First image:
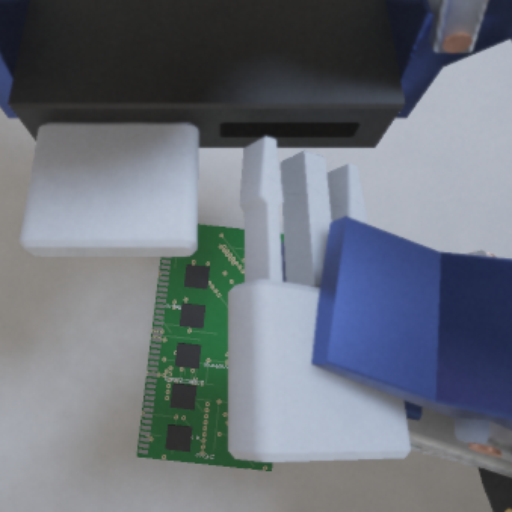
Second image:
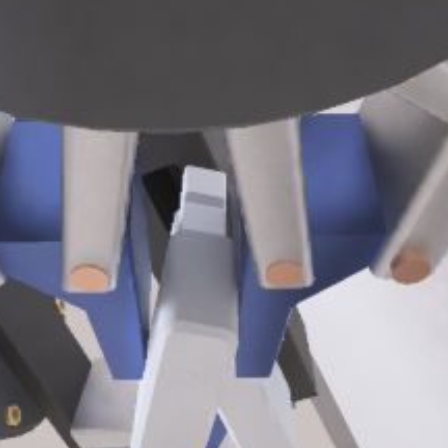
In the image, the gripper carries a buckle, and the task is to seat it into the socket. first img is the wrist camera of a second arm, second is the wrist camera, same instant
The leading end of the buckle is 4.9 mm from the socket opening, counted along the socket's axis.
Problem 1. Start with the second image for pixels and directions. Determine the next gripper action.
Turn the buckle 34° anticlockwise, as seen from its back end. Move the buckle 1.1 mm to the left and 3.4 mm away from the viewer. Then slide it straight in.
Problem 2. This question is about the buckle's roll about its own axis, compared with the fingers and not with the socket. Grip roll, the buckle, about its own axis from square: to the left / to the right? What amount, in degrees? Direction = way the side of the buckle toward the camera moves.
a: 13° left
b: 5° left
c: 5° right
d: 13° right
d
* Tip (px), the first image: [302, 157]
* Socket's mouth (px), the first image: [288, 130]
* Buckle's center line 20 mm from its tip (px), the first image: [309, 263]
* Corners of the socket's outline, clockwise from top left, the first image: [219, 122], [361, 122], [352, 137], [219, 137]
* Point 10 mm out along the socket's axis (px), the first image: [291, 179]
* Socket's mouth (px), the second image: [187, 228]
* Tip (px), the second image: [192, 225]
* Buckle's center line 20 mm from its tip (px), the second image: [187, 290]
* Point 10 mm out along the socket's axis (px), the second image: [186, 256]
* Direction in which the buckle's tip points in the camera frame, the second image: [0.05, -0.61, 0.79]
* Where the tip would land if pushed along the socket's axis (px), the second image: [192, 213]
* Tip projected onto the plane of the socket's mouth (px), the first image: [300, 134]
